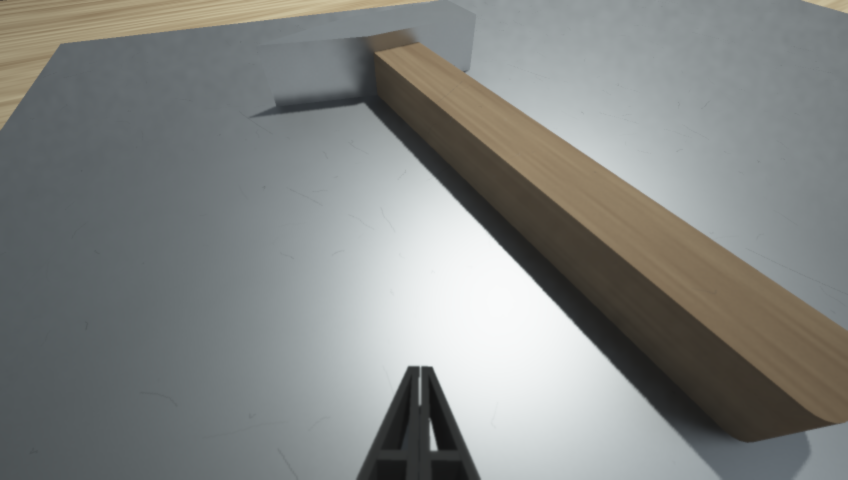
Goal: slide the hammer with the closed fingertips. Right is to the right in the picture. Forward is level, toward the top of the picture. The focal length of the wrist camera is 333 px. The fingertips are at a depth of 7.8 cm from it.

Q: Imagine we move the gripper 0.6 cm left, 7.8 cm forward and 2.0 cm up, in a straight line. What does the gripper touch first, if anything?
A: Nothing

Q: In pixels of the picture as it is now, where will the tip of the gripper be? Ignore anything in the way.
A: (405, 122)
